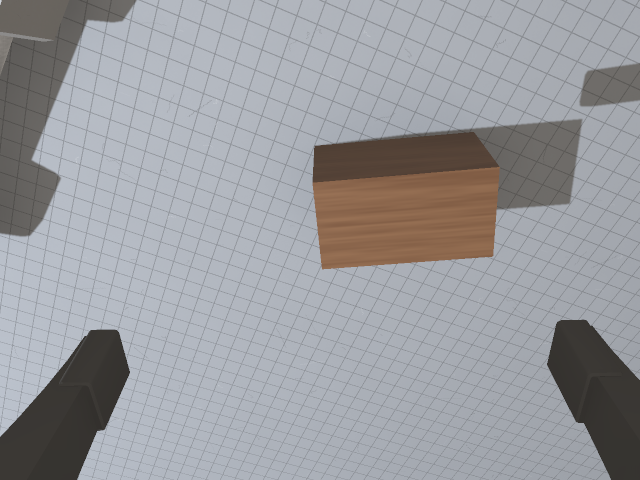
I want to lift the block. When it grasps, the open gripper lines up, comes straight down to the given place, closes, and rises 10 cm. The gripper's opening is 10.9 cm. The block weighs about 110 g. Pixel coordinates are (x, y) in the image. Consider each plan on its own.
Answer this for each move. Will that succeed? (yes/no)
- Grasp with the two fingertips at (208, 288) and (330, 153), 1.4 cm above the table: no
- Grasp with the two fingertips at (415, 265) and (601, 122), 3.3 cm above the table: no
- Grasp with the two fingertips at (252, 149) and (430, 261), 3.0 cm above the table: no
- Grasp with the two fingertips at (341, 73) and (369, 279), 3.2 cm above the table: yes
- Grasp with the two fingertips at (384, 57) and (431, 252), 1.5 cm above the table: yes
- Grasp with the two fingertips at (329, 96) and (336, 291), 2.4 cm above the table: yes
